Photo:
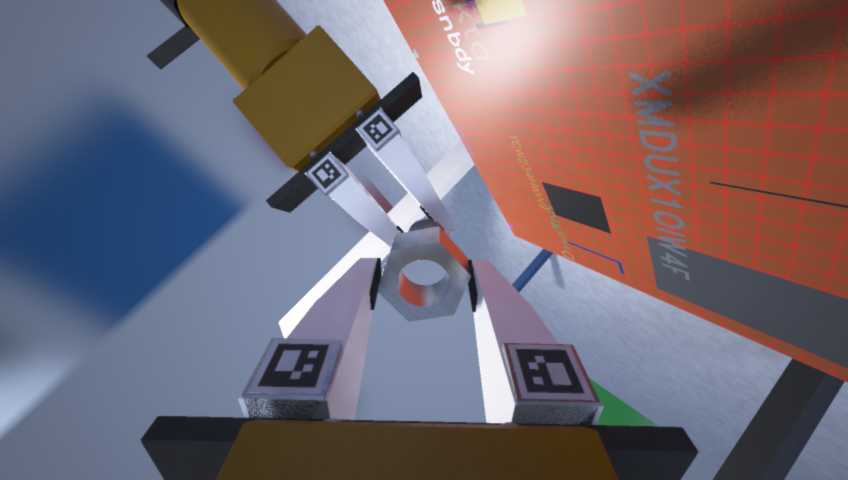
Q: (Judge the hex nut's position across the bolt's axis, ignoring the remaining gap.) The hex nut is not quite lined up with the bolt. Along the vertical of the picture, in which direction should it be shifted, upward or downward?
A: Upward
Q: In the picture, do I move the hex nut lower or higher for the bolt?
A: Move it higher in the picture.
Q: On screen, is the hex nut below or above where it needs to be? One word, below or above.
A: below
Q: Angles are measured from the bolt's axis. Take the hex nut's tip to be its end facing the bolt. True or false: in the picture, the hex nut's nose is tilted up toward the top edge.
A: True
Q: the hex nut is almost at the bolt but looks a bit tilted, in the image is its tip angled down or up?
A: its tip is angled up.
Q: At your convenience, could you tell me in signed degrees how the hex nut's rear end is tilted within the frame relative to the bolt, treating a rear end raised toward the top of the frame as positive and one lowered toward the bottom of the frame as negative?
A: -21°
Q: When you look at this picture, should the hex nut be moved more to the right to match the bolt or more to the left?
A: right
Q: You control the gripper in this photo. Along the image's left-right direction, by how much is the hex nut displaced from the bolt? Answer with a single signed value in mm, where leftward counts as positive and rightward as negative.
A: +1 mm
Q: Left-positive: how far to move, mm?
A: -1 mm
